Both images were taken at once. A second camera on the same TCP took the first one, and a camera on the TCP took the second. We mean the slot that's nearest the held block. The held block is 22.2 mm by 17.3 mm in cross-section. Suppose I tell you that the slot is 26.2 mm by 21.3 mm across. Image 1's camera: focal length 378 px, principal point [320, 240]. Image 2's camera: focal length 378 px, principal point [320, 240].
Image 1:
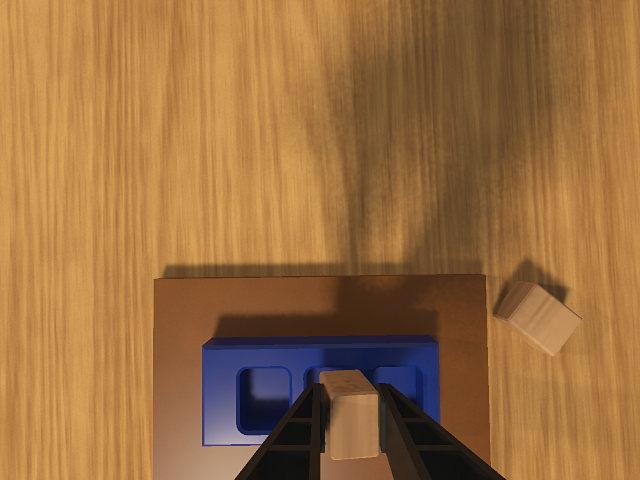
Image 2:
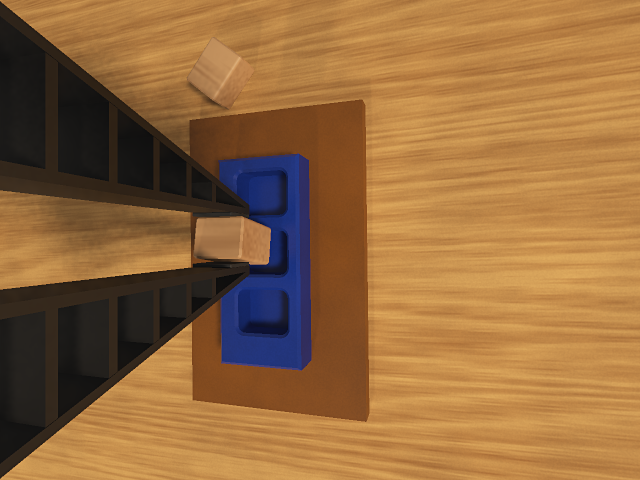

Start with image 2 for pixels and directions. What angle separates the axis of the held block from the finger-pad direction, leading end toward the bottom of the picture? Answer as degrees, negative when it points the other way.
8
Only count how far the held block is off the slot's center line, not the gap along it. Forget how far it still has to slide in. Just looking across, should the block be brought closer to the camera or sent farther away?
closer
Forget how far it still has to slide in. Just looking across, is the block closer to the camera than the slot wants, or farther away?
farther away
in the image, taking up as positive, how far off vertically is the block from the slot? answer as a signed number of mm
+3.5 mm
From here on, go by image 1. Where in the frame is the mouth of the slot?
[331, 399]
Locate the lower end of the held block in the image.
[340, 397]
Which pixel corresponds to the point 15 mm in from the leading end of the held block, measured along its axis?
[348, 412]
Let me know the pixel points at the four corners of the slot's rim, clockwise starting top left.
[306, 368], [356, 368], [357, 430], [306, 431]
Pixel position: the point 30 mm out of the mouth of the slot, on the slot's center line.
[334, 433]
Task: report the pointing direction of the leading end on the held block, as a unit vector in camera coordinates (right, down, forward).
[-0.15, 0.05, 0.99]
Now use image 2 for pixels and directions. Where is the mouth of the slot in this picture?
[260, 252]
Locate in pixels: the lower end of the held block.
[249, 245]
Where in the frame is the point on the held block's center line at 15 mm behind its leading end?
[232, 241]
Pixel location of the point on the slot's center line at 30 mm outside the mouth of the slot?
[228, 255]
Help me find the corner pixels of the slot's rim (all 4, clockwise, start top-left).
[235, 231], [285, 229], [286, 275], [236, 274]
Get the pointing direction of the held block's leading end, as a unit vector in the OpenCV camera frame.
[0.30, 0.15, 0.94]
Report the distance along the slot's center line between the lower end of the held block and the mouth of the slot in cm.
0.58 cm
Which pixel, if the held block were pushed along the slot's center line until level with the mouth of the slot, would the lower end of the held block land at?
[254, 245]
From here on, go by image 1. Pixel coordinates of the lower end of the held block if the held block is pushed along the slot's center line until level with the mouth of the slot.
[339, 392]
